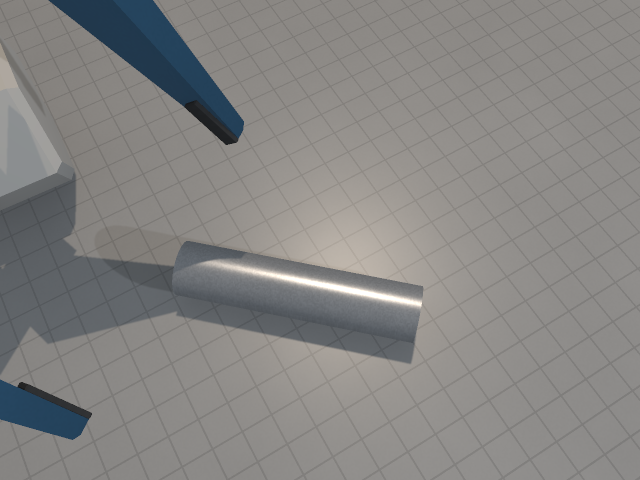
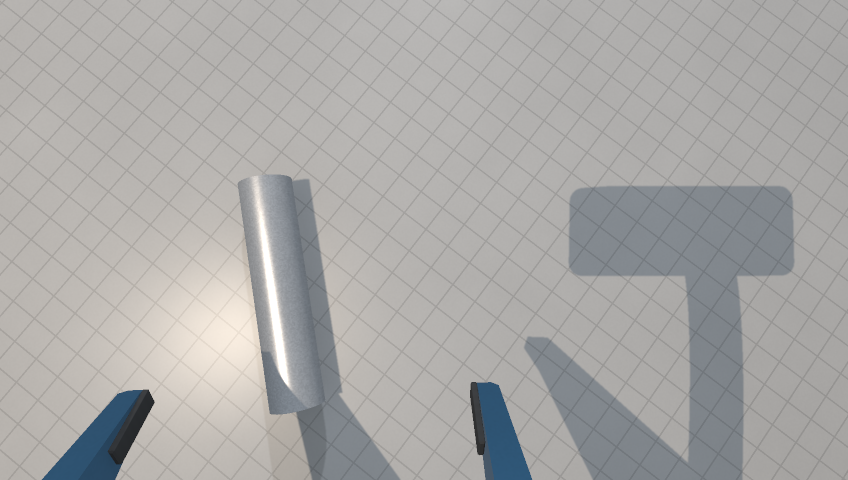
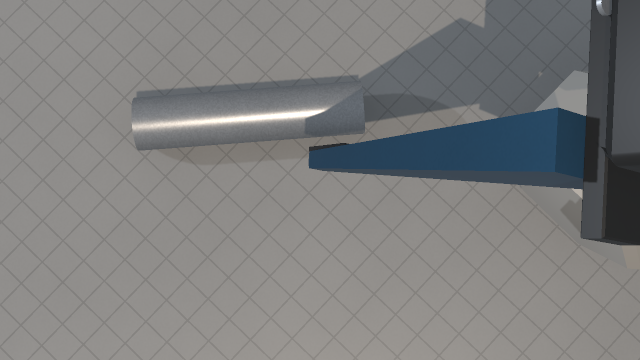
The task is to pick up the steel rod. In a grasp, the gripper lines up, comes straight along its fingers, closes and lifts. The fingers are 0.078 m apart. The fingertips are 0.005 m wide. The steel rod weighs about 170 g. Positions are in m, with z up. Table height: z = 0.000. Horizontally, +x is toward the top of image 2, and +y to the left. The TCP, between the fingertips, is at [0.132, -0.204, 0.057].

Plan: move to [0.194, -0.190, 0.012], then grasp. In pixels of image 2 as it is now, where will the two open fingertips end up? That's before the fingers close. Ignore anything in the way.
[194, 186] and [414, 183]

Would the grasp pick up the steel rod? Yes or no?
Yes

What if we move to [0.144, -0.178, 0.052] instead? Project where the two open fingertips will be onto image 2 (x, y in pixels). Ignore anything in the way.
[64, 339] and [367, 333]

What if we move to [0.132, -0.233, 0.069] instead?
[254, 406] and [604, 398]
